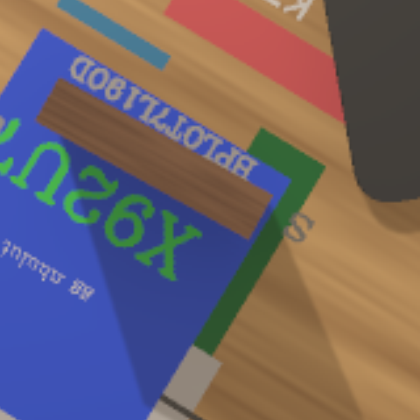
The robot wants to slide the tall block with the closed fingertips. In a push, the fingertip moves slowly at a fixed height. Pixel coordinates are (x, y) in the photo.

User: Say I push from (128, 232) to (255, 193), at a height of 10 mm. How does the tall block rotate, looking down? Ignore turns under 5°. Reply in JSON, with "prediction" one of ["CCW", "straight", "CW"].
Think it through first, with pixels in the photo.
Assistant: In the photo, it goes mostly right.
The center of mass is at (158, 162).
The push's line passes below the center of mass.
Pushing right, below the center of mass, turns it counterclockwise.
Answer: {"prediction": "CCW"}
